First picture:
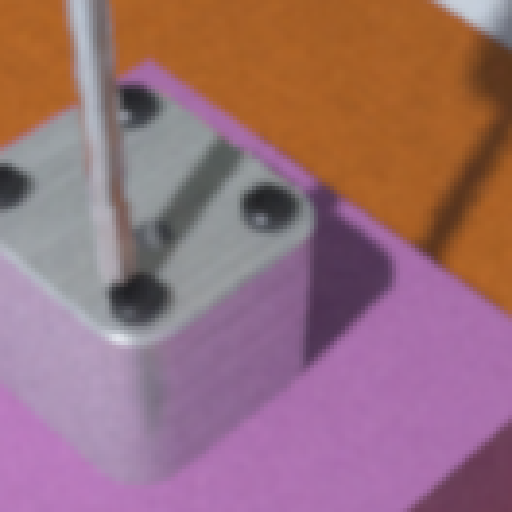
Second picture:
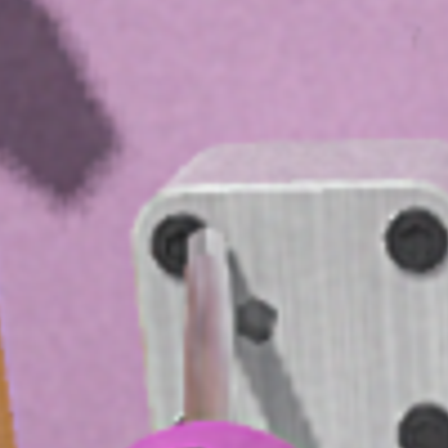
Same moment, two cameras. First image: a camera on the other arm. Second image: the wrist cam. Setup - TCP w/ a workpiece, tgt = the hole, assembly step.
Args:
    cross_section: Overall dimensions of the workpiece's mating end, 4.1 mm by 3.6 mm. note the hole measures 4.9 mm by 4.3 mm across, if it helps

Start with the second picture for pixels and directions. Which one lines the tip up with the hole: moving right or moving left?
Right
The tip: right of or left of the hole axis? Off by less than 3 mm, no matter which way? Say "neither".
Left
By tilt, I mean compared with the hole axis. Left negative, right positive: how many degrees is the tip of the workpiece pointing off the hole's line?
-10°
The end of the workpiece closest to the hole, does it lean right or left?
It leans left.
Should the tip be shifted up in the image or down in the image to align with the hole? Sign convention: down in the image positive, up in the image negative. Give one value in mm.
8
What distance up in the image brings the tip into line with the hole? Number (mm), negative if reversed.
-8
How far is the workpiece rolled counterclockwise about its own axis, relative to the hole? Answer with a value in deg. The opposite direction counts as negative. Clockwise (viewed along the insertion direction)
0
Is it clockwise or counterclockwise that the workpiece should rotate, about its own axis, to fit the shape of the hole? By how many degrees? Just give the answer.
0°
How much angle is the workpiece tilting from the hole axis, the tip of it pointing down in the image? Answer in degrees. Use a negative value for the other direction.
-4
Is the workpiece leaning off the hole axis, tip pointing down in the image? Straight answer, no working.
No
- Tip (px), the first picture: [118, 272]
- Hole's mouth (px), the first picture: [152, 234]
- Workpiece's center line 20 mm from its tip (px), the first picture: [100, 113]
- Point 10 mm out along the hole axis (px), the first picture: [151, 169]
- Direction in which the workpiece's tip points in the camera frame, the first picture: [0.02, 0.83, 0.56]
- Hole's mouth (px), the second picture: [256, 320]
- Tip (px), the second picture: [207, 246]
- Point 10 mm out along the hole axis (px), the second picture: [240, 346]
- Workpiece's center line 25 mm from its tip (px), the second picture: [208, 325]
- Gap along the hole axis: 3 mm
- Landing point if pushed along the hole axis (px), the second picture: [212, 240]
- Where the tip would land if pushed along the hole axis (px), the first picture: [118, 290]
